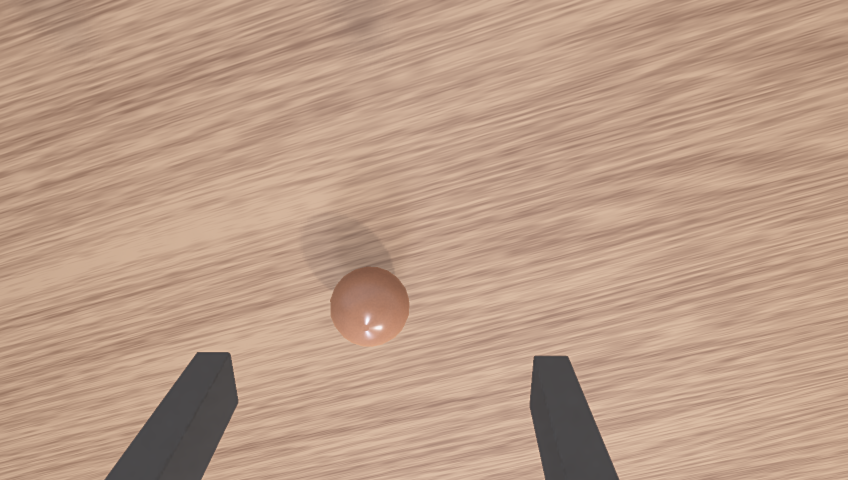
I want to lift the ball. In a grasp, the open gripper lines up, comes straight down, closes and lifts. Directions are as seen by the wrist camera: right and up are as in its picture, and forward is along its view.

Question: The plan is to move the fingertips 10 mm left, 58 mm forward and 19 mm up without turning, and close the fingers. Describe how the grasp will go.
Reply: It slips out of the fingers as they lift.
